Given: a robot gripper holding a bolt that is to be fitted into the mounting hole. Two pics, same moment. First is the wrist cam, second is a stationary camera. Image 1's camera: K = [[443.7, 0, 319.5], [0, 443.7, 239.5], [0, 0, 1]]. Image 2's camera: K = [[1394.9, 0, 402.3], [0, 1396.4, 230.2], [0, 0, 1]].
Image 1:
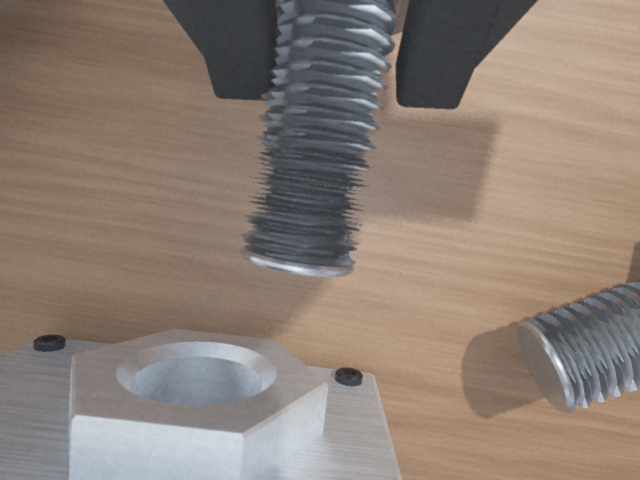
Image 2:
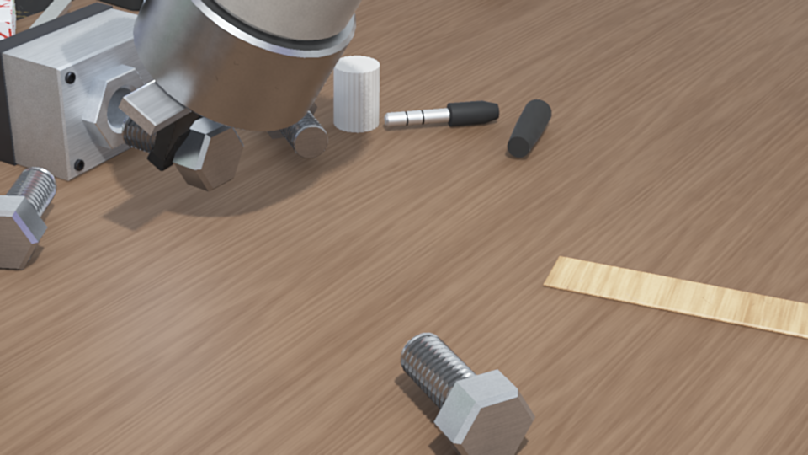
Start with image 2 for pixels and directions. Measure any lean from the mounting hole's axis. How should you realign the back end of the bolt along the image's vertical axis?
Tilt it up

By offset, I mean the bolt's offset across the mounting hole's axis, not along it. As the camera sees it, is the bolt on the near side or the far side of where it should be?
the near side

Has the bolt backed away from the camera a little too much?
No

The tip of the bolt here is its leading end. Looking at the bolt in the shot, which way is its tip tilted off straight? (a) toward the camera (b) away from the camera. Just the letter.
b

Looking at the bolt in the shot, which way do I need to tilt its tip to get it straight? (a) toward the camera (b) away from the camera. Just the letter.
a

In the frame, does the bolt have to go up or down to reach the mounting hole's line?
It has to go up in the frame.

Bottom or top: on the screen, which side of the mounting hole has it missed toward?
bottom
